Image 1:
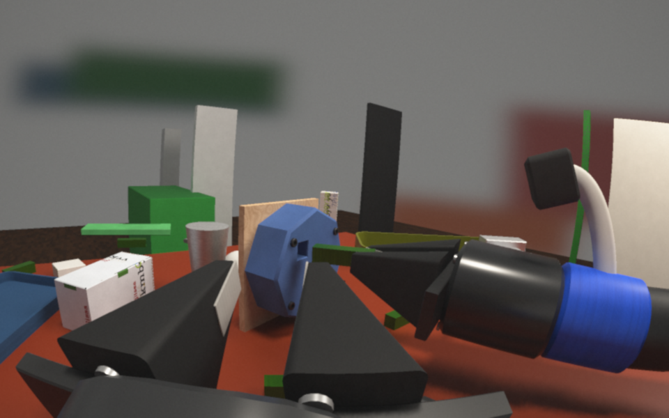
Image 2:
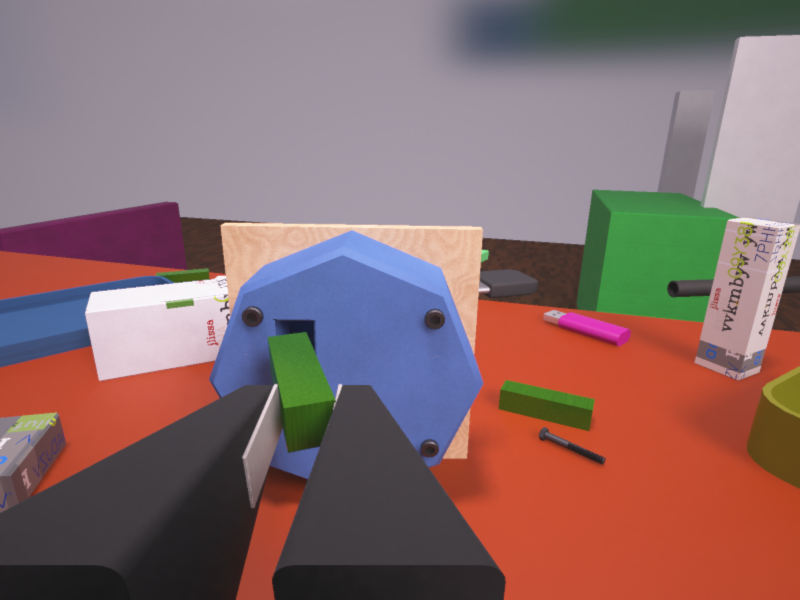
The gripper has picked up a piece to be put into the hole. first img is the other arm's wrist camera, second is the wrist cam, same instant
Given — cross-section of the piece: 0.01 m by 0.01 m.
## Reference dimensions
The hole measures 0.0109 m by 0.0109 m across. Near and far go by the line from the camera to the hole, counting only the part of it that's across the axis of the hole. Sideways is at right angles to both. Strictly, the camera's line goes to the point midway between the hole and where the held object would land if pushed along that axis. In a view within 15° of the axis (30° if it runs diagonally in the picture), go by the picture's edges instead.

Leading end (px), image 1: [313, 252]
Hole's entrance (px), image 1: [302, 250]
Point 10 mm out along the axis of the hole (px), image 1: [315, 253]
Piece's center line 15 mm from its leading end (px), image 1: [337, 255]
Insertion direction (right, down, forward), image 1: [-0.86, -0.12, 0.50]
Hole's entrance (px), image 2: [294, 339]
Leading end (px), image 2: [288, 351]
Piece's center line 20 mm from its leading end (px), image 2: [298, 385]
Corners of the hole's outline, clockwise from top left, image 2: [274, 320], [313, 321], [315, 357], [276, 356]
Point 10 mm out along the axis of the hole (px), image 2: [287, 354]
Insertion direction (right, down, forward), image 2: [0.00, -0.32, 0.95]
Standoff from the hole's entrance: 8.6 mm
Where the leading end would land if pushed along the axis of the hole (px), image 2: [295, 339]
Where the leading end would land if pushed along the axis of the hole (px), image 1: [303, 250]
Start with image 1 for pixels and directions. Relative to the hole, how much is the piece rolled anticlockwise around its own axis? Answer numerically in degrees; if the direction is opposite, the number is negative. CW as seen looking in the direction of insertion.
1
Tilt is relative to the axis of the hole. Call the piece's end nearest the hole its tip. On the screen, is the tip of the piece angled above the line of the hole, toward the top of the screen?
No
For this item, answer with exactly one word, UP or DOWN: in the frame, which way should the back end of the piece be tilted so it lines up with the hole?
DOWN
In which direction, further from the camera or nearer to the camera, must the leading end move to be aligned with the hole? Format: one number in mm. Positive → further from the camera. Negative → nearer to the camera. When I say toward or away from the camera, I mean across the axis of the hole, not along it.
0.0
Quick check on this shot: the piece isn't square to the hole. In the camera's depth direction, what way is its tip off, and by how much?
Toward the camera, 18°
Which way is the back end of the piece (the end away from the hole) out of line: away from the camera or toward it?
Away from the camera
